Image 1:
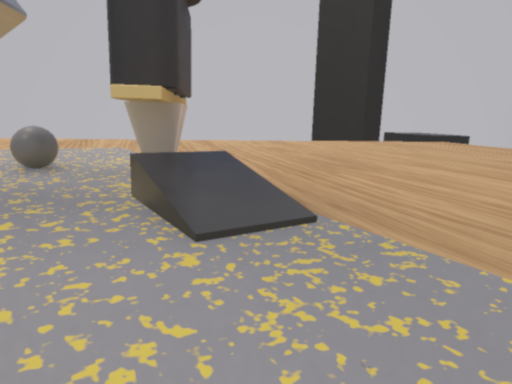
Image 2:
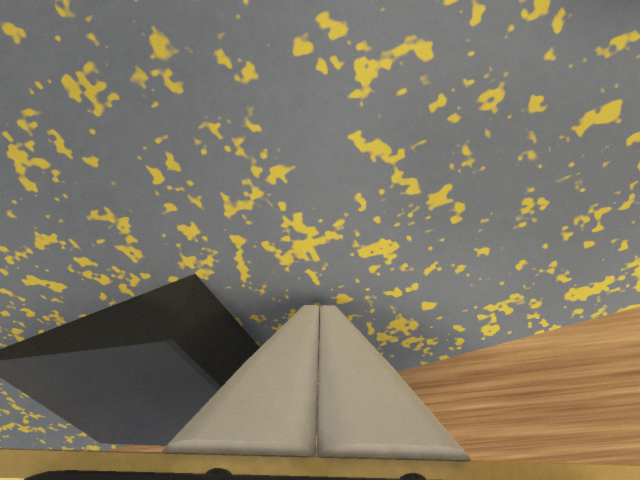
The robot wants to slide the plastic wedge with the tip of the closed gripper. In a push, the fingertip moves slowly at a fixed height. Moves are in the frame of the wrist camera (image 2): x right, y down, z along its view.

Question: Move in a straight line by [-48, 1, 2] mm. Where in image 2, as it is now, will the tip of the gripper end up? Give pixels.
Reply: [151, 322]

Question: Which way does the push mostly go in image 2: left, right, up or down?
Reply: left

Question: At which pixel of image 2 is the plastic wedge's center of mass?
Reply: [159, 381]

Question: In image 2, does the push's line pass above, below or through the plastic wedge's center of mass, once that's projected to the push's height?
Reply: Above it

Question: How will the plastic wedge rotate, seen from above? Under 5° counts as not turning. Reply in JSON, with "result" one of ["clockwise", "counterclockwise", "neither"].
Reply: {"result": "counterclockwise"}
